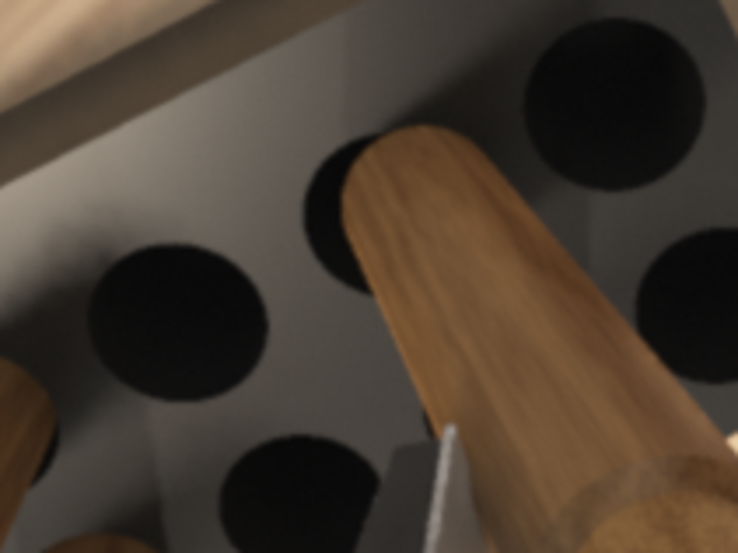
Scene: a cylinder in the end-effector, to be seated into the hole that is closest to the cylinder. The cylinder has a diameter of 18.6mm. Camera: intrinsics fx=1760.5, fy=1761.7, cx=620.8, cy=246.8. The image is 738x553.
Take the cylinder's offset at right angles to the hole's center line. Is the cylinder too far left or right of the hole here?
right
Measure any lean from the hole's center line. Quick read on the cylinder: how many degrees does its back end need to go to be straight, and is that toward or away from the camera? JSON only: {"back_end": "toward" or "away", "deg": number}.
{"back_end": "away", "deg": 8}
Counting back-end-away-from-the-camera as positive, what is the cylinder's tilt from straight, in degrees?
-8 degrees
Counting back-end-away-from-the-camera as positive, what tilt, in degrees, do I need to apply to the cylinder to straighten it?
8 degrees
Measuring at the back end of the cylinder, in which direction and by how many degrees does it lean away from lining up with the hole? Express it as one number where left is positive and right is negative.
-10°
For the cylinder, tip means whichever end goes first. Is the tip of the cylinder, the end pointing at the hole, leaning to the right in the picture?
No
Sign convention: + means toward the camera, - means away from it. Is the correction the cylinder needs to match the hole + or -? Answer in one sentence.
The correction is -.
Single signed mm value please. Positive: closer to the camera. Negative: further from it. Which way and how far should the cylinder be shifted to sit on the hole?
-3.2
